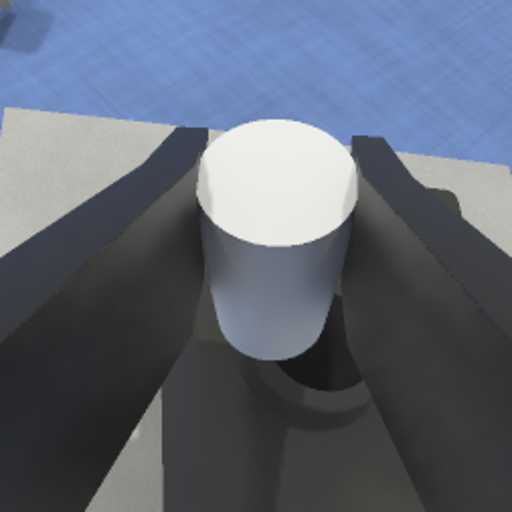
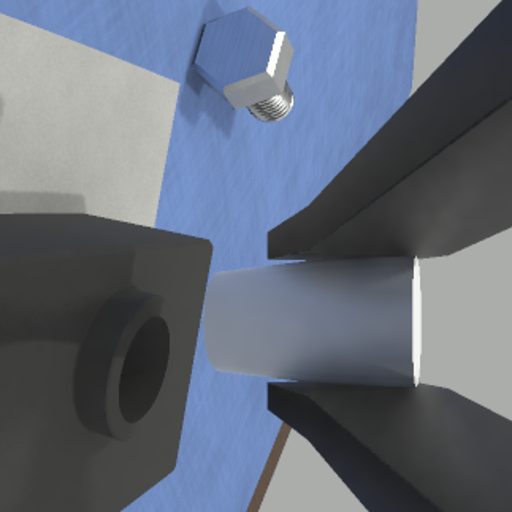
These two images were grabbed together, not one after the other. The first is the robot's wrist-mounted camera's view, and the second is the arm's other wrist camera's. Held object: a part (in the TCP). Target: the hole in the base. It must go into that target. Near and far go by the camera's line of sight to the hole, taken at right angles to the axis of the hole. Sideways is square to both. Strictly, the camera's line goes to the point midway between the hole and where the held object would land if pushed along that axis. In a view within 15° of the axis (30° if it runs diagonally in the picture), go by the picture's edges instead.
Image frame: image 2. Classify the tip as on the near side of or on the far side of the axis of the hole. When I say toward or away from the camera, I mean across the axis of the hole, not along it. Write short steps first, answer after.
Image 2: tip at (220, 321), hole at (145, 369)
Image 1: tip at (271, 313), hole at (322, 339)
Let g be the gap along the axis, d the offset away from image 2's camera, and s the offset downward in image 2
s ≈ -11.7 mm
In image 2 it looks 9.9 mm out along the axis: 0.92 g + 0.39 d + 0.02 s = 9.9
In image 1 it looks -0.8 mm out along the axis: 0.56 g + 0.79 d + 0.26 s = -0.8
Solving: g = 14.0 mm, d = -7.1 mm
Answer: Near side
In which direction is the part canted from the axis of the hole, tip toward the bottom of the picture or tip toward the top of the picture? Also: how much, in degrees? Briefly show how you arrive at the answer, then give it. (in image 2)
Tip at (220, 321)
30 mm back along its center line: (398, 321)
If it were straight, that would be at (393, 364)
The difference has a component of 42.7 px toward the top of the picture
At about 6.23 px/mm, that's 42.7 / 6.23 = 6.9 mm
Its rear end leans asin(6.9 / 30) = 13° that way, so its tip points toward the bottom of the picture
Answer: 13° down
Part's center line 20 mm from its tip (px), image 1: (274, 238)
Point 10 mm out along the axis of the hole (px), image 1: (339, 310)
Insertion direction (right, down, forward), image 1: [-0.24, 0.59, 0.77]
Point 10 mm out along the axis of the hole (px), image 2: (194, 383)
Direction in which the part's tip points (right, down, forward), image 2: [-0.96, 0.01, 0.28]
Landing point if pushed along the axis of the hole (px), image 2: (146, 302)
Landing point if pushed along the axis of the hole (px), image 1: (250, 354)
